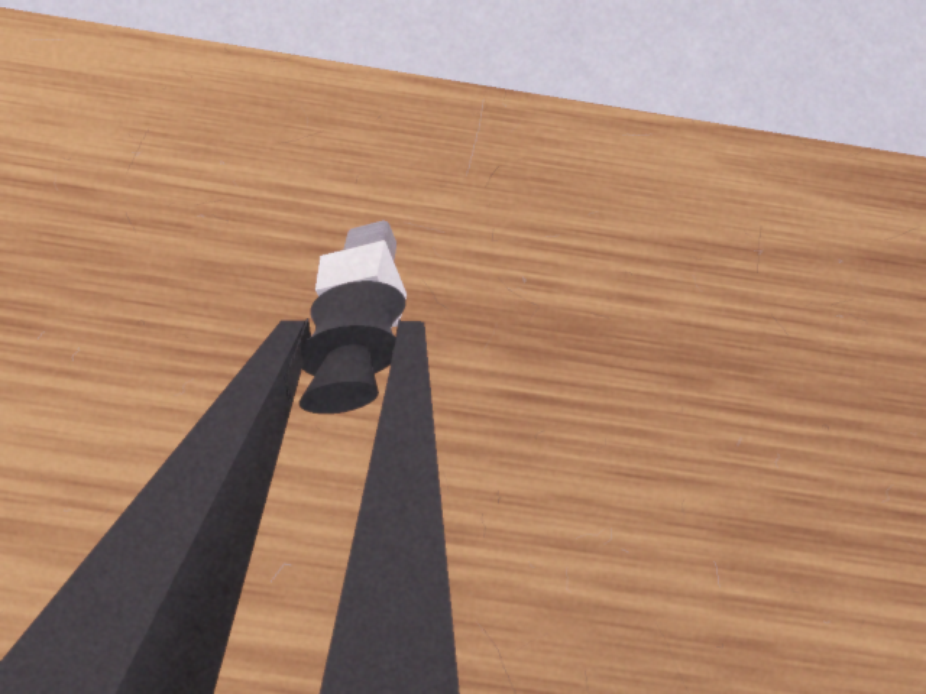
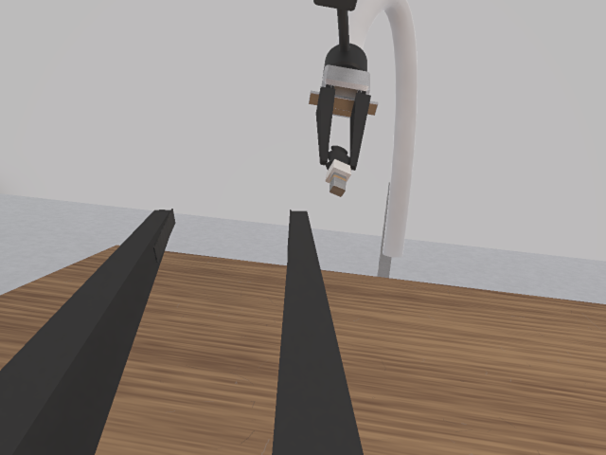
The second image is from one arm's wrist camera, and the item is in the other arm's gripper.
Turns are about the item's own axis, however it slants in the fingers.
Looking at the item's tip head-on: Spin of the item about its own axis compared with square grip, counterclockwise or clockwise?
Clockwise

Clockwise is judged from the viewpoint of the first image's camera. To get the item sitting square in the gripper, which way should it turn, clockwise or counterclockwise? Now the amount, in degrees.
Clockwise, 16°
